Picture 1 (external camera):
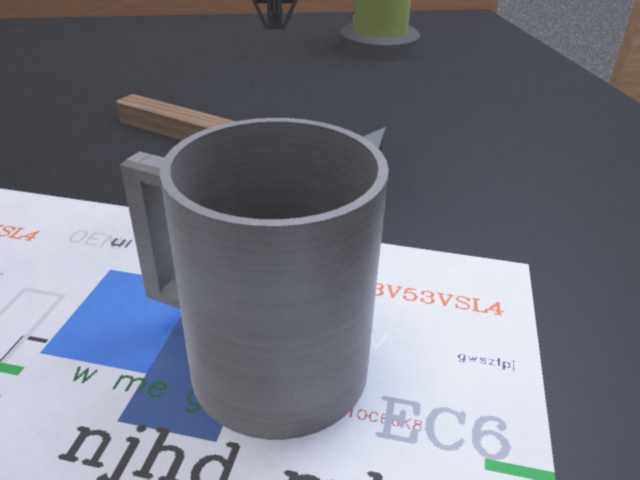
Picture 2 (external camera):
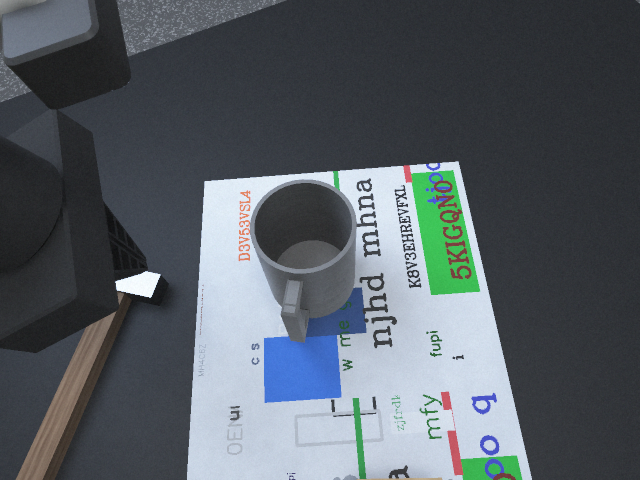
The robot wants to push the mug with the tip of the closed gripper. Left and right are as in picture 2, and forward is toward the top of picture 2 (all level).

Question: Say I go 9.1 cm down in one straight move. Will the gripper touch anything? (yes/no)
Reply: no
